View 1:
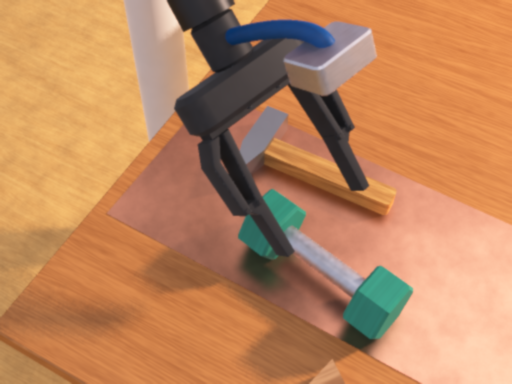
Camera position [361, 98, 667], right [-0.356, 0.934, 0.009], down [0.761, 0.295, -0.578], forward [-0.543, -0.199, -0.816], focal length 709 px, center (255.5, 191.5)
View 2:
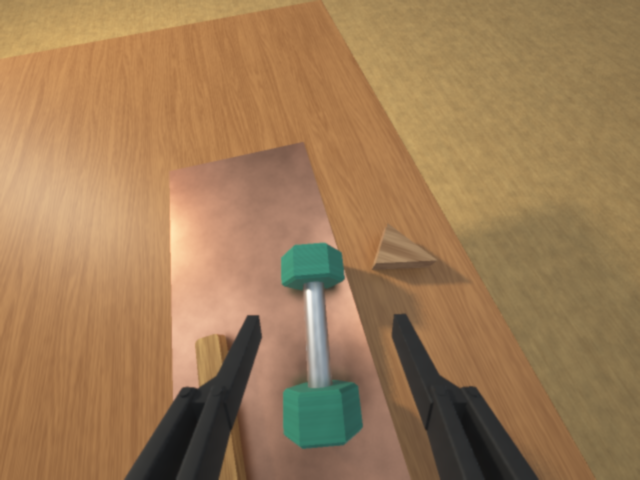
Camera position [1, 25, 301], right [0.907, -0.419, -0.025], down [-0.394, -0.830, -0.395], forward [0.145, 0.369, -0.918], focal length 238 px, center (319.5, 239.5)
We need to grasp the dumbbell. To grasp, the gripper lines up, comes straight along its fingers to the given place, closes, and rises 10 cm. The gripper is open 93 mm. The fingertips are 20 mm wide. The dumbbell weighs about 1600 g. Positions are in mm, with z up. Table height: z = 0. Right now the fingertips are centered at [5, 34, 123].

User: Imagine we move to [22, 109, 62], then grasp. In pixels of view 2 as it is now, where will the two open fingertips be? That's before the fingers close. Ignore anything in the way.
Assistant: [267, 255] and [354, 254]

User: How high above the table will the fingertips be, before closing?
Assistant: 62 mm

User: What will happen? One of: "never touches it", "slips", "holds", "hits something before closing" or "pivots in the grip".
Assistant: slips
